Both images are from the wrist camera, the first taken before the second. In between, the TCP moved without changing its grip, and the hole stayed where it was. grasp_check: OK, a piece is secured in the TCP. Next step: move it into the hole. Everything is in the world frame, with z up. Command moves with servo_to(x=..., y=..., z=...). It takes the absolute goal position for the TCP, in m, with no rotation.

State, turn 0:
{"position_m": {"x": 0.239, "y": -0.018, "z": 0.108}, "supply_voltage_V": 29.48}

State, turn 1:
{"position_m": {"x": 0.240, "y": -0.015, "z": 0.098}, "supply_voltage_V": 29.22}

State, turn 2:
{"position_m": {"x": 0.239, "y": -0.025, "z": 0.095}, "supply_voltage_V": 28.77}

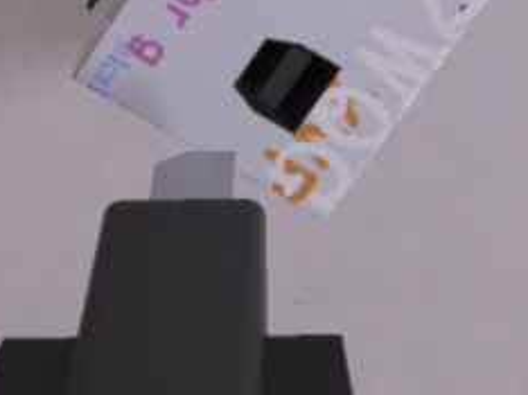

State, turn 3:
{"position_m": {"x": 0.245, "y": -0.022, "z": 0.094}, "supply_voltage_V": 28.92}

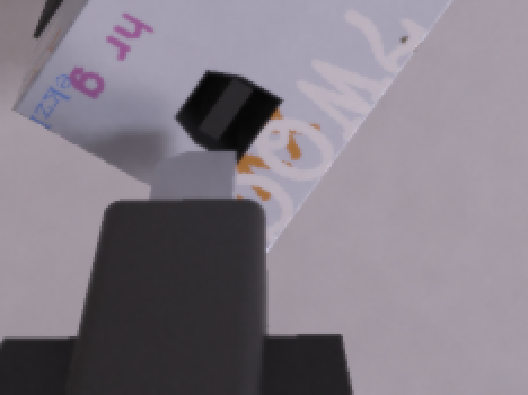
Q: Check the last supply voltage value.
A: 28.92 V

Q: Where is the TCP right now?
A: {"x": 0.245, "y": -0.022, "z": 0.094}

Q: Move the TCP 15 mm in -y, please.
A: servo_to(x=0.245, y=-0.037, z=0.094)

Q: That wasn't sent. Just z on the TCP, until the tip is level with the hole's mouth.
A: servo_to(x=0.245, y=-0.022, z=0.088)

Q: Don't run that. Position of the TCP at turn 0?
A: {"x": 0.239, "y": -0.018, "z": 0.108}
